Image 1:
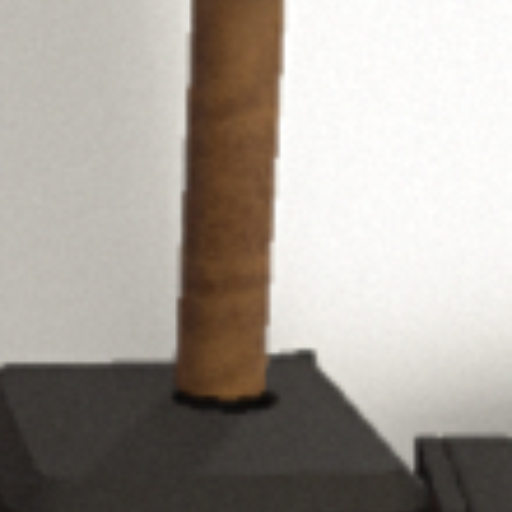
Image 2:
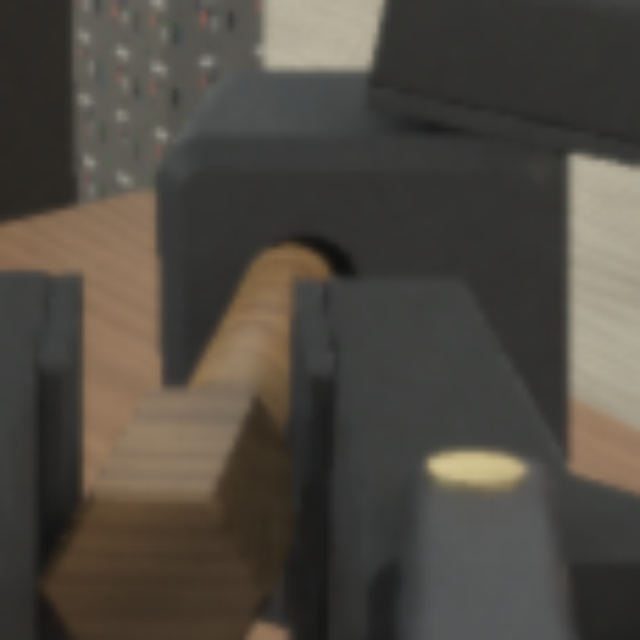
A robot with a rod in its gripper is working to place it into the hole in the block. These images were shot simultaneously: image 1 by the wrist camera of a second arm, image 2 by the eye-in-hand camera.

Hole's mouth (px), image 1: (224, 396)
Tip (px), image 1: (219, 389)
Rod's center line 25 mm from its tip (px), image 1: (236, 61)
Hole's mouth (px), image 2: (306, 286)
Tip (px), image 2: (290, 287)
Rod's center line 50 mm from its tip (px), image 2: (200, 488)
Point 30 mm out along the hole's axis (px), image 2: (267, 395)
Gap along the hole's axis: 0 mm
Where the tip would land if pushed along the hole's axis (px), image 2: (290, 287)
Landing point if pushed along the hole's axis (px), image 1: (219, 391)
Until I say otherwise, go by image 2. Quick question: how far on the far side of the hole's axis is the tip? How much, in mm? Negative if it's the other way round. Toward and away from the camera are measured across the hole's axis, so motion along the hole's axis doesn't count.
+1
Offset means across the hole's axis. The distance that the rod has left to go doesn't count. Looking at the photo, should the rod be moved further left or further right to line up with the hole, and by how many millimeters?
Further right, 1 mm
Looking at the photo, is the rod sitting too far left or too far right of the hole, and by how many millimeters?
Too far left, 1 mm
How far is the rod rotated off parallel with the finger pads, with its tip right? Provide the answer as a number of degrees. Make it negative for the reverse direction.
+8.1
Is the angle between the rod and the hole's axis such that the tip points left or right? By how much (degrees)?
Right, 0.9°
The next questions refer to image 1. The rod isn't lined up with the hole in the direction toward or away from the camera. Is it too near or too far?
Too far
